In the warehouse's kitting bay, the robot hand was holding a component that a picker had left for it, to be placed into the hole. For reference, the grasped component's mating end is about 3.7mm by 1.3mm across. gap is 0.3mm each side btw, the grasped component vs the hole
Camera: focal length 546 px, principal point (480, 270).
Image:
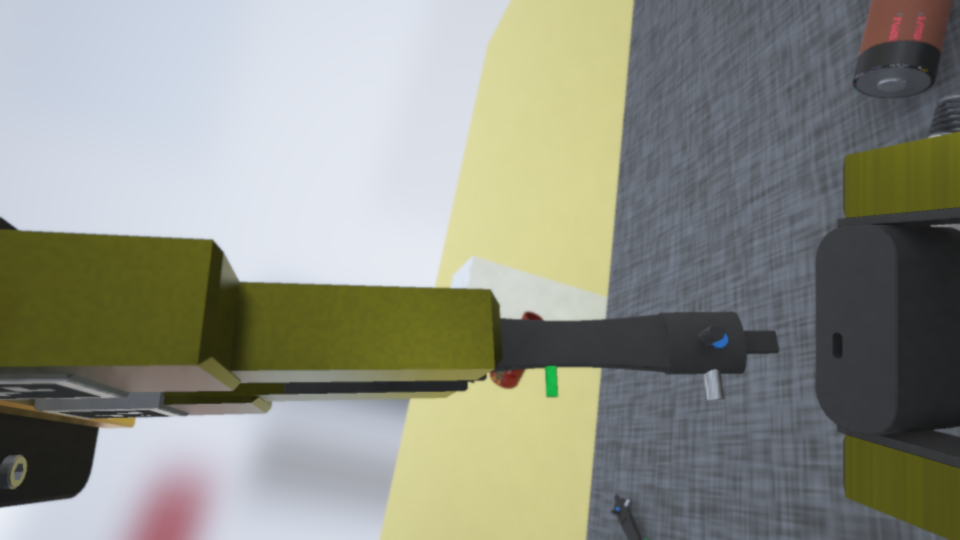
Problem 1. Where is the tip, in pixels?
(775, 341)

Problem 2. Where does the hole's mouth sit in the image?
(837, 345)

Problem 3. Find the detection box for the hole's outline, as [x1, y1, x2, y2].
[832, 332, 842, 358]

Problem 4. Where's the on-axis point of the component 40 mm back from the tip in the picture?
(527, 344)

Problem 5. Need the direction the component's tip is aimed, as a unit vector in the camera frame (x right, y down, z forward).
[1.00, -0.01, -0.01]

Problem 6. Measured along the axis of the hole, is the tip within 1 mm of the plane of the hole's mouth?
No

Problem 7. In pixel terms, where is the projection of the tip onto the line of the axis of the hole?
(781, 347)

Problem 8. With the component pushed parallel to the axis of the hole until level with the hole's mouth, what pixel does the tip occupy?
(831, 339)

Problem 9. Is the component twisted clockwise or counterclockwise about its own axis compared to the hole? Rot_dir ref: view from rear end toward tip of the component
Counterclockwise

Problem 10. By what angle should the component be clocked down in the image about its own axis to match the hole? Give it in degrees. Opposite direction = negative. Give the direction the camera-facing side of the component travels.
19

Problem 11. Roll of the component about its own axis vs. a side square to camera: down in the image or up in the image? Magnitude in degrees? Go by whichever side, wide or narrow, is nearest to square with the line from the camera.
Up, 11 degrees

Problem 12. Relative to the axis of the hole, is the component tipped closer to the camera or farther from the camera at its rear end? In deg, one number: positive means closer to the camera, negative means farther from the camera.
-14

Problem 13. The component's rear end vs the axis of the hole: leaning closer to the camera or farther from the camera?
Farther

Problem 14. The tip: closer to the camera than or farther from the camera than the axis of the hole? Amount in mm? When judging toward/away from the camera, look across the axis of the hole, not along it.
Farther, 1.0 mm

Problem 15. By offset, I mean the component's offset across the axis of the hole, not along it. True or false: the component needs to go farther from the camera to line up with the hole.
False
